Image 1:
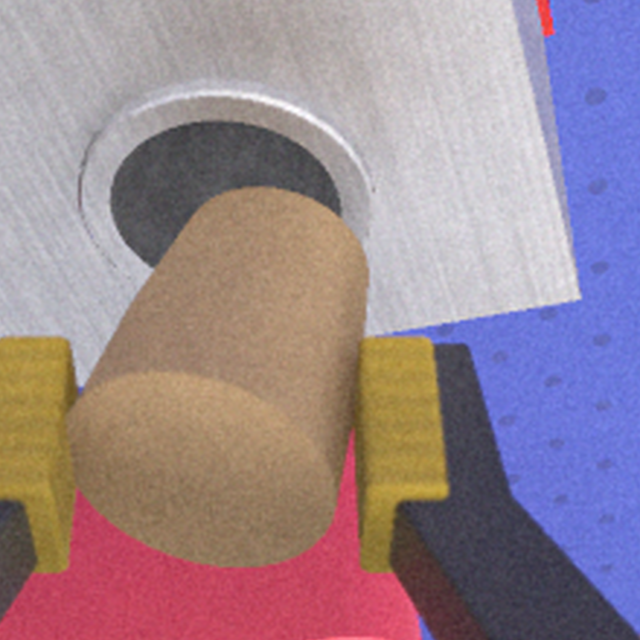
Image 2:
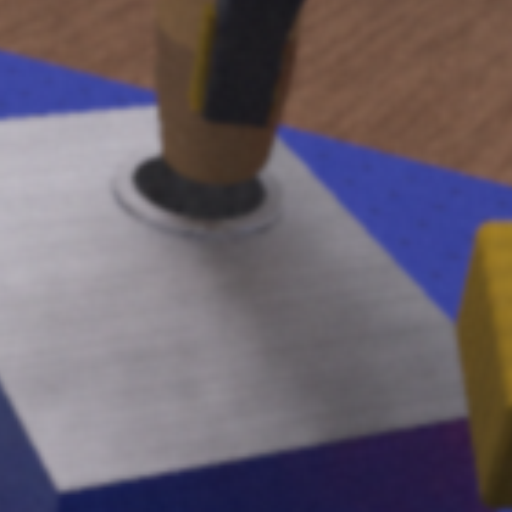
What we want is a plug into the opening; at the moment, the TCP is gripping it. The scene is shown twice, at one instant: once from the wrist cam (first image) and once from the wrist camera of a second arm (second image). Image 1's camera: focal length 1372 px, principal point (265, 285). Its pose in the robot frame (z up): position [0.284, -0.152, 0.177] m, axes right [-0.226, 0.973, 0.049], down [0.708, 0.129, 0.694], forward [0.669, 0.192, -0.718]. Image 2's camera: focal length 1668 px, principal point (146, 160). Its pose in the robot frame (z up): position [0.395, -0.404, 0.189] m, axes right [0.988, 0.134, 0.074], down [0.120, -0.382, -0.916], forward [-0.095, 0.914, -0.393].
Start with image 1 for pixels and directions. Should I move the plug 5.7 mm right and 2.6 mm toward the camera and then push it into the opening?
No. That move goes the wrong way. Swing the plug's back end 11° right and 4° away from the camera, pivoting on its leading end. Shift the plug 5.7 mm left and 2.6 mm toward the camera. Then slide it straight in.
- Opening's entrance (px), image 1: (225, 211)
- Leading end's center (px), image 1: (274, 264)
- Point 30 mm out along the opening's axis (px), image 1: (200, 437)
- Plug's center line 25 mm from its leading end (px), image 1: (211, 436)
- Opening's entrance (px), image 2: (199, 184)
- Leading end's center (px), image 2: (215, 148)
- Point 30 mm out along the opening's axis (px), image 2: (222, 34)
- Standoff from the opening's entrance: 4.7 mm
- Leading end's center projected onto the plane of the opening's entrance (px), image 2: (212, 170)
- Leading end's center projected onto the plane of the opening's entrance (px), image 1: (277, 233)
